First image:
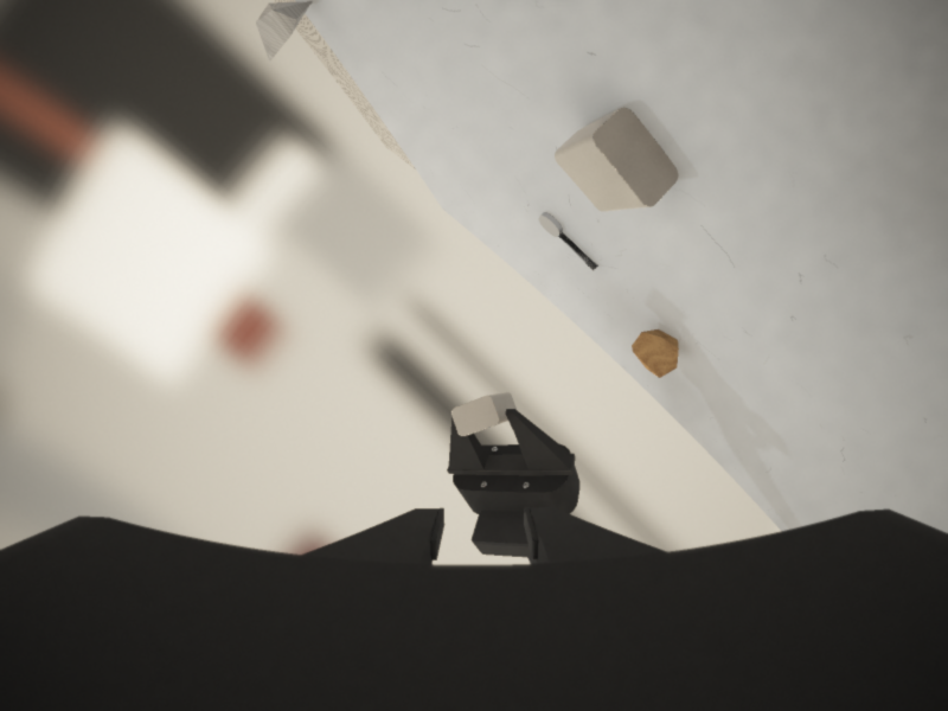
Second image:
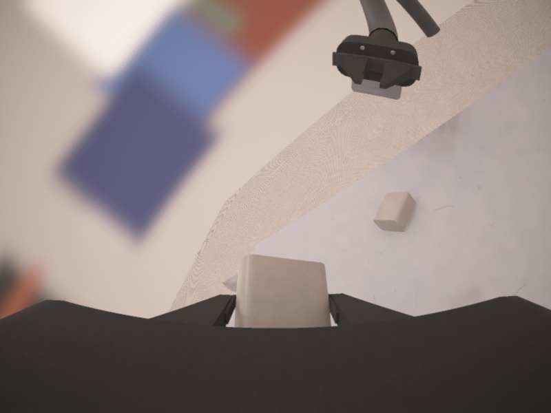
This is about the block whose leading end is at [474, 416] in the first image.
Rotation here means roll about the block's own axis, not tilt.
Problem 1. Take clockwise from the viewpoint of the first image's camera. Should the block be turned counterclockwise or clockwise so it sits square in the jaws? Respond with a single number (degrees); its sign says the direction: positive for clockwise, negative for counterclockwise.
16.4
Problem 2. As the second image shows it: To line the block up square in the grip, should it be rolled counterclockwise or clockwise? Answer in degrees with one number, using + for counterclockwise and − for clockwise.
16.4
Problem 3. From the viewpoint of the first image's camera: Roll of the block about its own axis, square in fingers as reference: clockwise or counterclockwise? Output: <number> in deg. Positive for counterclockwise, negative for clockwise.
16.4
